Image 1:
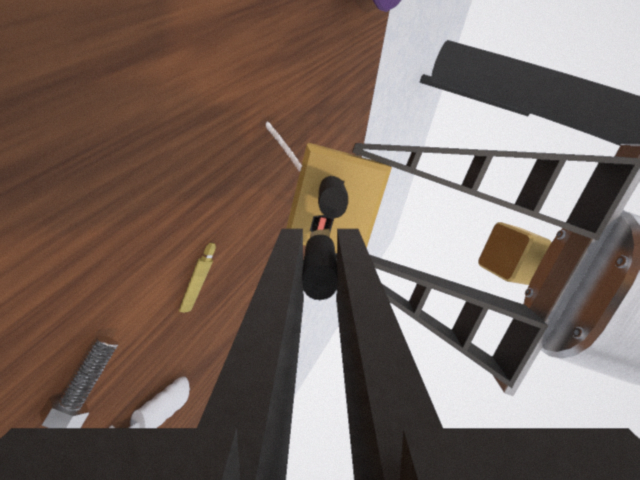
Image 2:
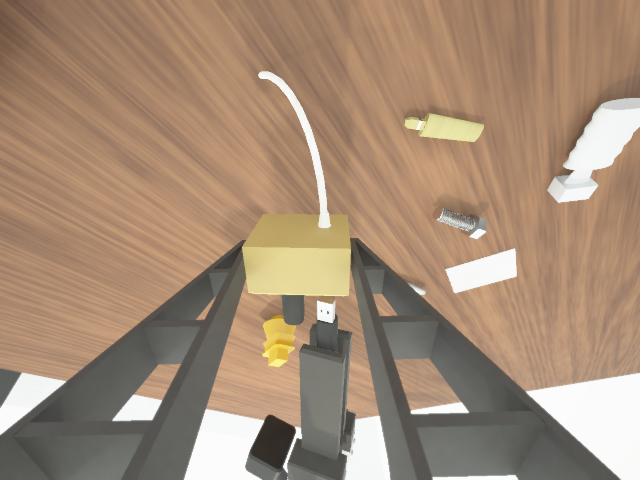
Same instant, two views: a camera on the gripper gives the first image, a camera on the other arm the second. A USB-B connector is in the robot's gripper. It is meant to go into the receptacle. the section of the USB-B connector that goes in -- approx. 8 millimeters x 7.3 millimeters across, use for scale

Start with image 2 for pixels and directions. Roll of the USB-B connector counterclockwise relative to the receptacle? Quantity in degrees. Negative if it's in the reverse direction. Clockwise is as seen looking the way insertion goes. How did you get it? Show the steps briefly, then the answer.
Across its tip, its midline runs from (319, 296) to (334, 299)
Matched to the receptacle, that would run from (319, 298) to (335, 298)
So it's rolled about 18° counterclockwise
So: 18
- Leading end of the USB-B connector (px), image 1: (320, 239)
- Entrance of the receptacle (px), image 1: (321, 225)
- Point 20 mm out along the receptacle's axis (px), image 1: (321, 239)
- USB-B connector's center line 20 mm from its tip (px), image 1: (320, 256)
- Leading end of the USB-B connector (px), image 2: (327, 298)
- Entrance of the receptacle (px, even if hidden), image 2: (324, 270)
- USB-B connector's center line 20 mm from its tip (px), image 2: (327, 329)
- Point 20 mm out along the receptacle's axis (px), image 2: (324, 304)
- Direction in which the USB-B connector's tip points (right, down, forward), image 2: [-0.01, -0.90, -0.43]
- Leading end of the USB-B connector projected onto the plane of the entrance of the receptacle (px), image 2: (327, 270)
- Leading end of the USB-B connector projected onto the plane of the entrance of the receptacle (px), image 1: (320, 229)
